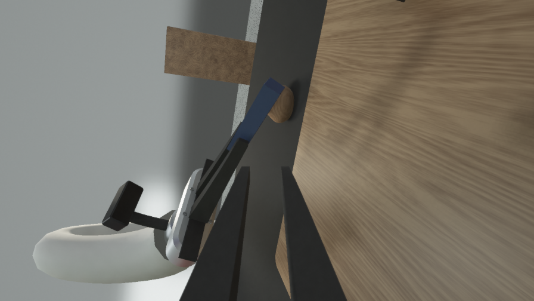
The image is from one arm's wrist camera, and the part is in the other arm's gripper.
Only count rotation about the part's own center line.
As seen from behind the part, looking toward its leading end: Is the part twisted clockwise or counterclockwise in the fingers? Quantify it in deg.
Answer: Counterclockwise, 19°
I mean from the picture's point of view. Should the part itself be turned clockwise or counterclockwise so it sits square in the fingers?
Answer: Counterclockwise
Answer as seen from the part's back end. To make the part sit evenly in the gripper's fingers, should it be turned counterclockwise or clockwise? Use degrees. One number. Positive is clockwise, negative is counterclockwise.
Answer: 19
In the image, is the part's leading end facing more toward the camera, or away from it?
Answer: Toward
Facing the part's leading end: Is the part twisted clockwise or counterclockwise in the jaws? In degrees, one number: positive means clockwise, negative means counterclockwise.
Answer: 19
